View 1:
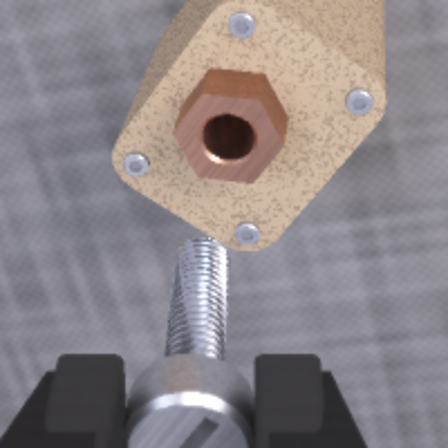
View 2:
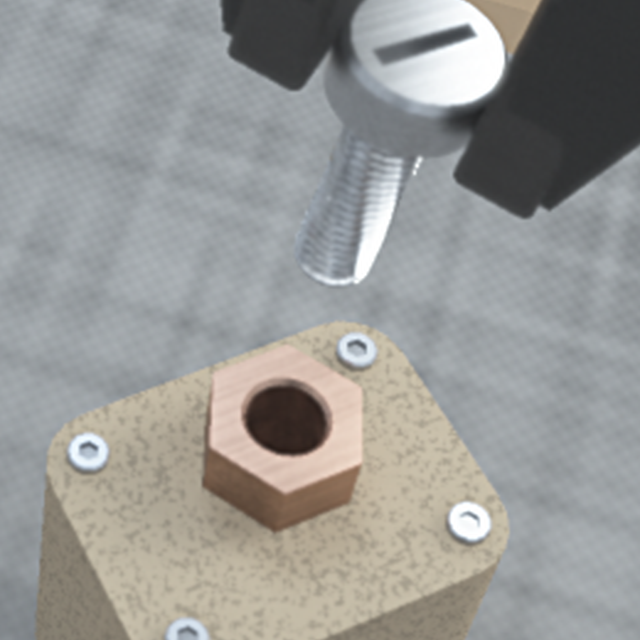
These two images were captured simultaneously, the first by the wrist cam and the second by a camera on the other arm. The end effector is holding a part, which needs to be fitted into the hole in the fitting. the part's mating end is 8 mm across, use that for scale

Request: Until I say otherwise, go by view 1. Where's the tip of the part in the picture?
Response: (202, 257)
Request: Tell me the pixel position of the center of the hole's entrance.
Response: (228, 139)
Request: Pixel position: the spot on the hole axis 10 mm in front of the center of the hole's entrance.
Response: (220, 172)
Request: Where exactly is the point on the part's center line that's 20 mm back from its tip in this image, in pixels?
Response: (194, 357)
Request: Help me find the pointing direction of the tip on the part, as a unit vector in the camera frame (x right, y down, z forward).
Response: [0.00, -0.35, 0.93]
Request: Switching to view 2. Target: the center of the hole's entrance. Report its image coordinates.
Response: (286, 416)
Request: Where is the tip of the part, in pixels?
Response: (330, 256)
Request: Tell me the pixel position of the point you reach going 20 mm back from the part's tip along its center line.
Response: (382, 141)
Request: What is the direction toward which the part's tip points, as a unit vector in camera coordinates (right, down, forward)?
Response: [-0.10, 0.61, 0.79]
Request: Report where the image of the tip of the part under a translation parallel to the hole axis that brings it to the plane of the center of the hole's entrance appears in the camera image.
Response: (290, 418)
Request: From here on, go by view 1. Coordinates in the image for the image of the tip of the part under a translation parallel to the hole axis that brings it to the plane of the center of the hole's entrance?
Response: (230, 139)
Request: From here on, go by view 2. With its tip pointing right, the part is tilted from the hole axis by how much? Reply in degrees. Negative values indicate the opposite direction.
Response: -6.2
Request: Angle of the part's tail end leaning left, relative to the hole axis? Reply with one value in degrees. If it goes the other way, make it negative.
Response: -6.2
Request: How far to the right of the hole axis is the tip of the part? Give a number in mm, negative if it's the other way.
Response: 0.4
